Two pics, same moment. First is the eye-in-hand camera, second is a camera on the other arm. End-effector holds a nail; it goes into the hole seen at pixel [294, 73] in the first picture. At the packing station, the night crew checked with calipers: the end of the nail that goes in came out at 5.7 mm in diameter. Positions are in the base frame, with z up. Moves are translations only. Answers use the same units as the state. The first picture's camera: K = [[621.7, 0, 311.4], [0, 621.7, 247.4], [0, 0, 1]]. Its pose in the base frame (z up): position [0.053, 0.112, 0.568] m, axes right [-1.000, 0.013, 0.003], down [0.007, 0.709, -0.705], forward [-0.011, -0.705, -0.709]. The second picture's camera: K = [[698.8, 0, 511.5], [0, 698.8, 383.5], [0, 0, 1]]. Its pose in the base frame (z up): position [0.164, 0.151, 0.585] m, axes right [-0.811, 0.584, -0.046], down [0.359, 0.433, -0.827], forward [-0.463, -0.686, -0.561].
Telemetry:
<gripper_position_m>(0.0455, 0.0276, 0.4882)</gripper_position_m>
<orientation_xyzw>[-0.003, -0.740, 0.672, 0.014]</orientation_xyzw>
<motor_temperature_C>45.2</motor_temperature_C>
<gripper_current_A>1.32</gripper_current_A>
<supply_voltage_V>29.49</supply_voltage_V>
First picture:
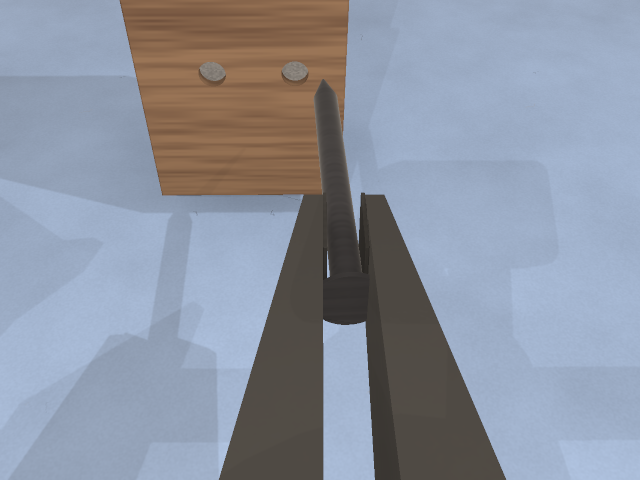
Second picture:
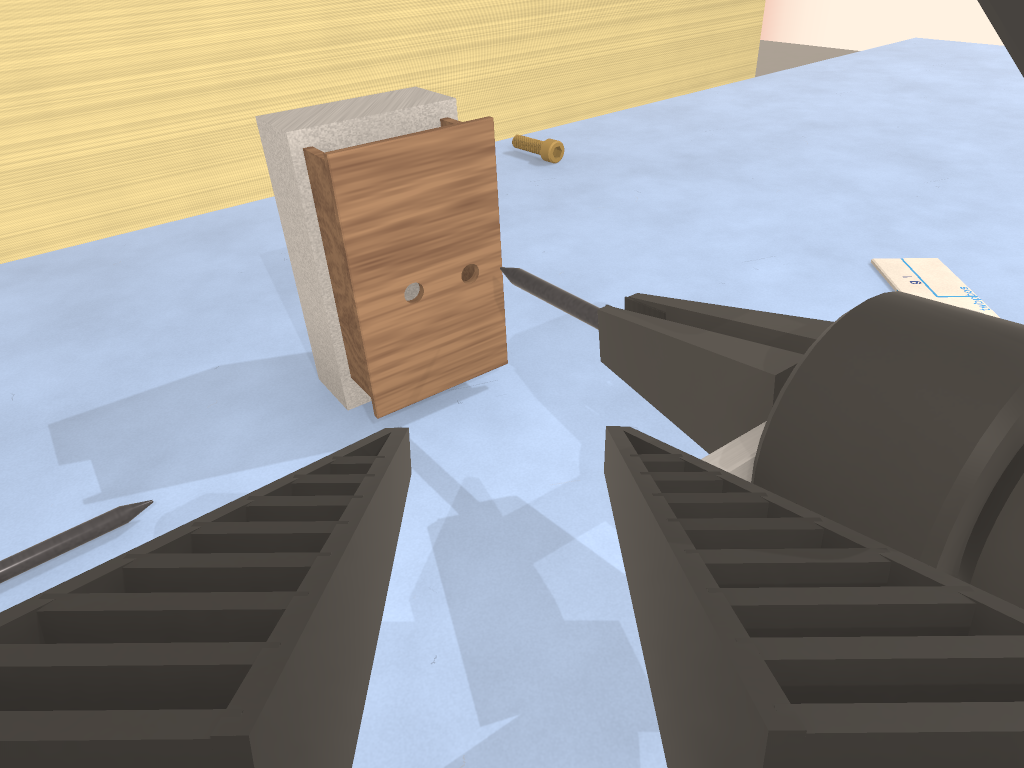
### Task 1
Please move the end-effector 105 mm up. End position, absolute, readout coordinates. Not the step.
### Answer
(0.0455, 0.0276, 0.5932)
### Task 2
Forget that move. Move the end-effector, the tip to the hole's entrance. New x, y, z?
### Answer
(0.0526, 0.0197, 0.4856)
